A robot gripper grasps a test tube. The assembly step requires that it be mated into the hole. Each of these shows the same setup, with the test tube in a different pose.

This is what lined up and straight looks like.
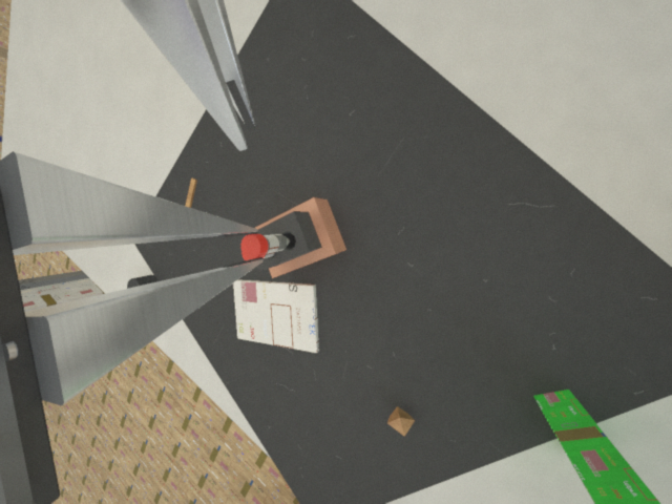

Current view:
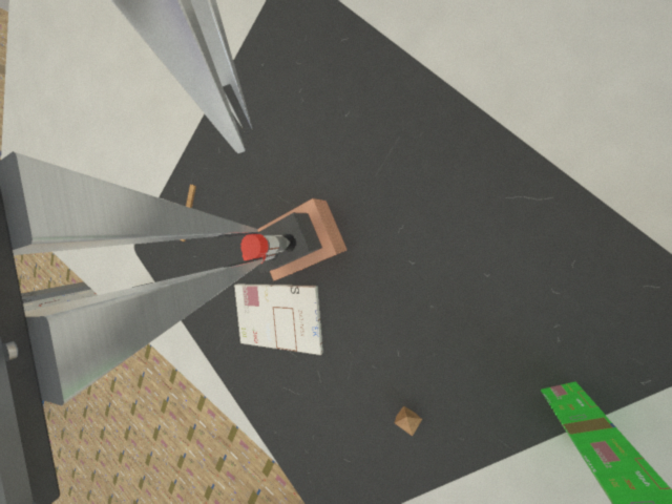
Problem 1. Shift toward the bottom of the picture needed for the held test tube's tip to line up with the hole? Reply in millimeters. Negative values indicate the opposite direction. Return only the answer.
0.0
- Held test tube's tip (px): [287, 242]
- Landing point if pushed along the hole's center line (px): [288, 242]
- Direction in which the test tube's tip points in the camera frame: [0.39, -0.06, 0.92]

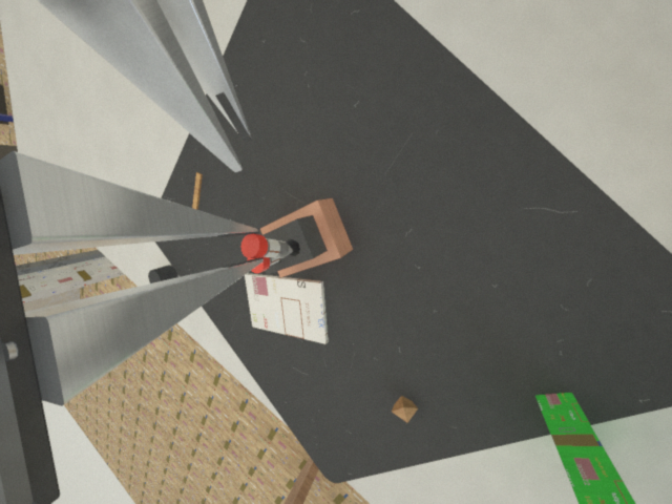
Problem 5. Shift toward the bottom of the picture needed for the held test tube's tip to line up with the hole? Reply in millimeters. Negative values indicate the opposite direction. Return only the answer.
-1.6
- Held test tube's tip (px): [290, 250]
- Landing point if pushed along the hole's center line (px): [292, 250]
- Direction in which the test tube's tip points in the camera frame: [0.46, 0.10, 0.88]

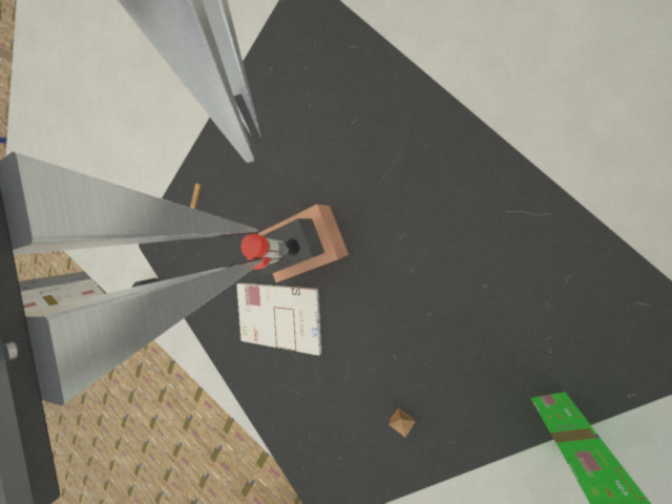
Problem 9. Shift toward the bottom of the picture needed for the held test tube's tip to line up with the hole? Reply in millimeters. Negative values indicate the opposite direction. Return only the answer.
-1.6
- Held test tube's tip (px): [286, 250]
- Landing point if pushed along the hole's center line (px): [290, 249]
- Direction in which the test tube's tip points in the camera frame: [0.36, 0.10, 0.93]

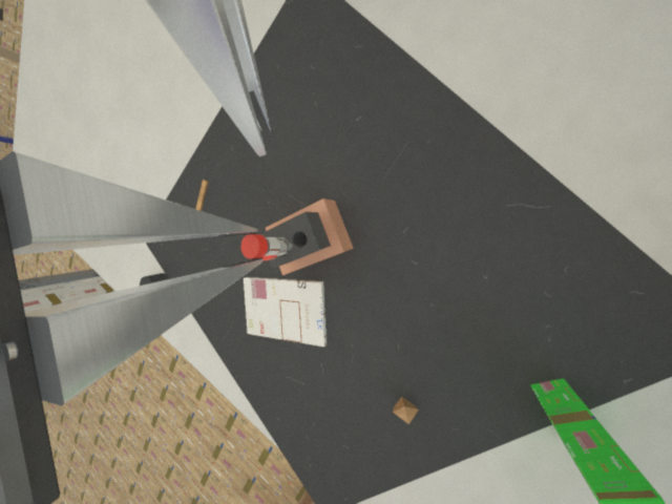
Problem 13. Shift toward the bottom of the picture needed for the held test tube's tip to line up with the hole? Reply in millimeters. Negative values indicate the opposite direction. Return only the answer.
-4.1
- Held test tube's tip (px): [290, 246]
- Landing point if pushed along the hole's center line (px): [300, 244]
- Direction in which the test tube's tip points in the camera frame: [0.46, 0.01, 0.89]
